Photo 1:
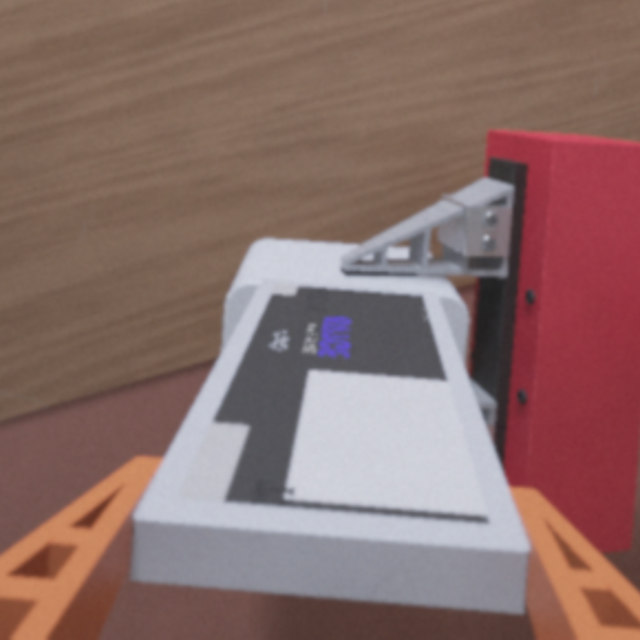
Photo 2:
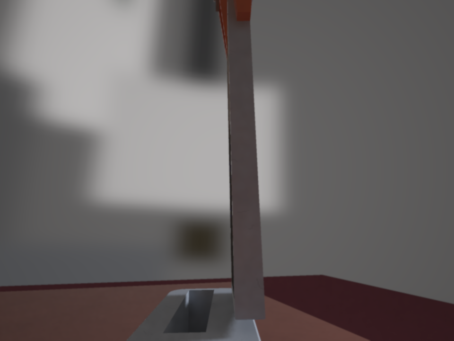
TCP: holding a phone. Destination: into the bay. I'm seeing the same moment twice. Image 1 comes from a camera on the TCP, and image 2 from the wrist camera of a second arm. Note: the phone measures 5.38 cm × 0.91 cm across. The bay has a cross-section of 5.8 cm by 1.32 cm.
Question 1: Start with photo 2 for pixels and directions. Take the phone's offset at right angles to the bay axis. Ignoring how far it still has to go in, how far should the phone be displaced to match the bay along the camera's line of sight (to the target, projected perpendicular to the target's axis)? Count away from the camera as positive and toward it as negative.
+6 mm
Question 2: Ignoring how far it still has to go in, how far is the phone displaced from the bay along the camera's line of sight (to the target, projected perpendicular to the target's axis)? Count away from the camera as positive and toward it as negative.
-6 mm
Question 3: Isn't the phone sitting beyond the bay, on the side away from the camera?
No
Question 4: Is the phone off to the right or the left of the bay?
It's off to the right.
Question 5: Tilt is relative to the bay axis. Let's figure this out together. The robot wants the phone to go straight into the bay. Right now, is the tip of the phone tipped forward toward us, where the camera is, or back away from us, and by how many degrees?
Forward toward us, 3 degrees.
